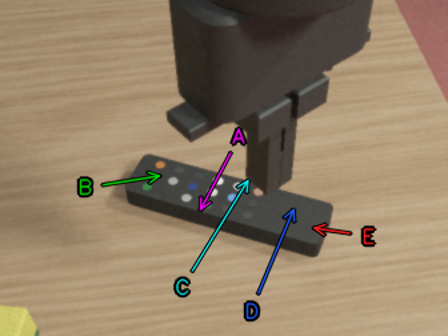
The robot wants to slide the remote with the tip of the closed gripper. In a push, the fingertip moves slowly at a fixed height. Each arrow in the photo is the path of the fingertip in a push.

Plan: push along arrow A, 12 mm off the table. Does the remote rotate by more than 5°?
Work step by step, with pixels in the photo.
The push goes from [230, 152] to [200, 209].
In the photo, it goes mostly down.
The center of mass is at [227, 203].
The push's line passes left of the center of mass.
Pushing down, left of the center of mass, turns it counterclockwise.
Answer: Yes.
